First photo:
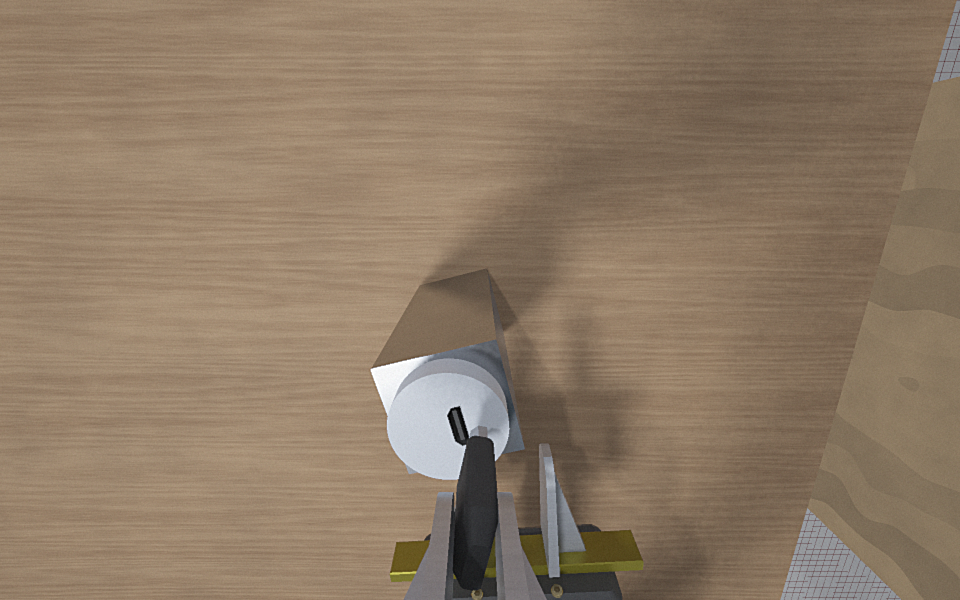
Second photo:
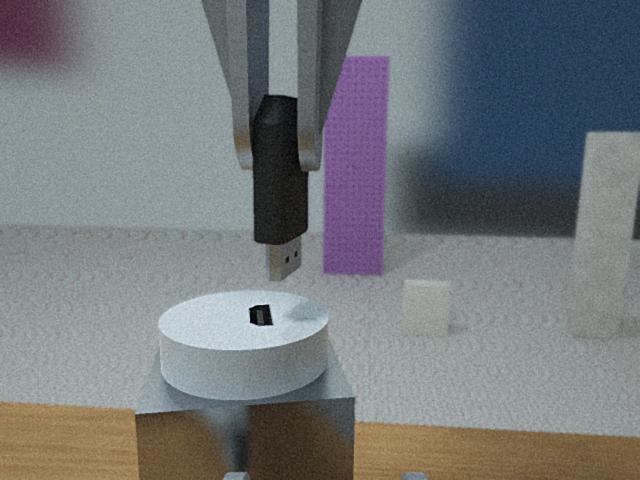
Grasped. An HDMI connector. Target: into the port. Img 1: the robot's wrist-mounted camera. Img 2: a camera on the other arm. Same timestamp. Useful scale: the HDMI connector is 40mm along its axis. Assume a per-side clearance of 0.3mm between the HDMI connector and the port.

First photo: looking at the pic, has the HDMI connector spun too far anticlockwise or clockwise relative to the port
clockwise
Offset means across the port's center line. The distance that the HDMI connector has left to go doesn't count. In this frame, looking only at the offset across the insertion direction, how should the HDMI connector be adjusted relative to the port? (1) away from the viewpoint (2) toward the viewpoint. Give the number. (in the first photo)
1
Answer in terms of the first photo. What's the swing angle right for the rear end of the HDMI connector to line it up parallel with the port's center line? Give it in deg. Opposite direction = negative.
0
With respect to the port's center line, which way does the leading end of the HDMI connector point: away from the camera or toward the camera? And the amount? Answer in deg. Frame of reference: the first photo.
0°
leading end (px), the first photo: [474, 445]
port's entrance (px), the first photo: [458, 426]
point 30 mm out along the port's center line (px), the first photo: [453, 494]
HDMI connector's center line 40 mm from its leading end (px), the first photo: [474, 566]
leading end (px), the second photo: [282, 273]
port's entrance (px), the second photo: [260, 315]
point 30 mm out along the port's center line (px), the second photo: [258, 190]
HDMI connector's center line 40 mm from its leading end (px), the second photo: [282, 98]
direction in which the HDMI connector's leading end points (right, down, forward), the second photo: [-0.01, 0.98, 0.20]
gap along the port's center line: 10.3 mm
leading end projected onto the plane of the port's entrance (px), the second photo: [282, 315]
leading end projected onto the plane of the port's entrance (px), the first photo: [475, 425]
